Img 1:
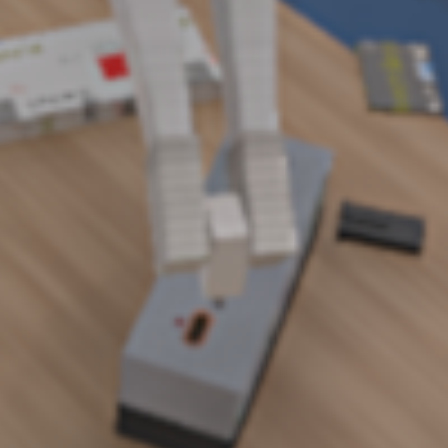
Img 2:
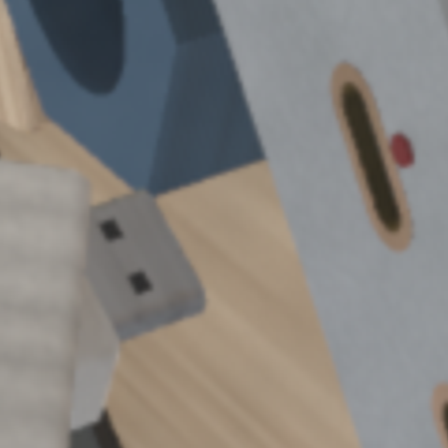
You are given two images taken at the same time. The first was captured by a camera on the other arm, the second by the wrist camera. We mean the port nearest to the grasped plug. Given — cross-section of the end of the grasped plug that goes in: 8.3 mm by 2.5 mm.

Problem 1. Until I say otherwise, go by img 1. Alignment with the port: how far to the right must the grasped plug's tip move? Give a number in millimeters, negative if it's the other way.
-2.8
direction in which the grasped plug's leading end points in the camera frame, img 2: [0.87, -0.34, 0.36]
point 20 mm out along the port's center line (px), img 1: (206, 272)
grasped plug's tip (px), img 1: (215, 294)
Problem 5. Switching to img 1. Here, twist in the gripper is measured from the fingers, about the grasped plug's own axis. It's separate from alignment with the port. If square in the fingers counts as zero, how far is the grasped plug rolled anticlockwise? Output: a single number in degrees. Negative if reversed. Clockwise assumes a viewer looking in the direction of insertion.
0
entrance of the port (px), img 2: (371, 157)
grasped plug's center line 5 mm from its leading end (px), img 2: (95, 277)
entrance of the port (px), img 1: (198, 328)
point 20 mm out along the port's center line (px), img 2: (55, 268)
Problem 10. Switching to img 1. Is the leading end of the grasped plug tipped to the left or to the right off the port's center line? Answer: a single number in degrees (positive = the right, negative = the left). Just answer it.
1
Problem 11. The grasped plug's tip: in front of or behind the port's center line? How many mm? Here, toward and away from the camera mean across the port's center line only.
behind, 0.8 mm
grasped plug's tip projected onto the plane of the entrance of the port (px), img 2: (360, 184)
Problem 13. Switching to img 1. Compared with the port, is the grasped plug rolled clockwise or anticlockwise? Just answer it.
anticlockwise
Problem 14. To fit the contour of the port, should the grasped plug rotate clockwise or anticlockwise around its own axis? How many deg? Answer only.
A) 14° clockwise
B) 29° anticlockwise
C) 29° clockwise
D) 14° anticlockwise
C
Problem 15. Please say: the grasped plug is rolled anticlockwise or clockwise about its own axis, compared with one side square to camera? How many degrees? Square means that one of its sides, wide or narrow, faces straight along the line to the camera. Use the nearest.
Hard to tell from this view: somewhere between 4° anticlockwise and 39° anticlockwise. I'd look again from closer, or from another side.
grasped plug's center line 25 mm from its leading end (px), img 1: (225, 218)
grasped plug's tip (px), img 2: (174, 249)
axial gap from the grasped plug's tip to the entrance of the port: 12.2 mm
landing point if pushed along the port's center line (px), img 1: (210, 327)
